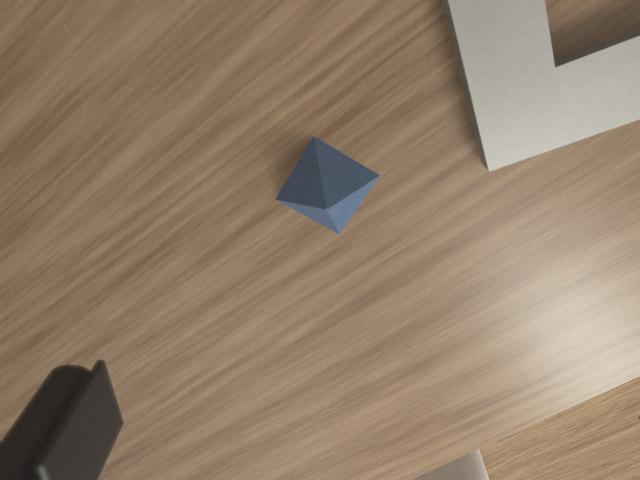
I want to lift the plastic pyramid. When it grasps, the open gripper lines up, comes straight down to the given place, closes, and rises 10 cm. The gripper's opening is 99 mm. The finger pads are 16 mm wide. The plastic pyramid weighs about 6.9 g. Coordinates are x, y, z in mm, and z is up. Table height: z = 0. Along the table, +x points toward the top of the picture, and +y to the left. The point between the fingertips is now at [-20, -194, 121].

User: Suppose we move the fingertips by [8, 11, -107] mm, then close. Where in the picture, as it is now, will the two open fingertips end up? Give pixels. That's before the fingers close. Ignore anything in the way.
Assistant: [192, 162] and [455, 156]

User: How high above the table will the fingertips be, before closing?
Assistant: 13 mm

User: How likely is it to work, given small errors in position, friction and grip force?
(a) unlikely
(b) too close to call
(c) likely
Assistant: a
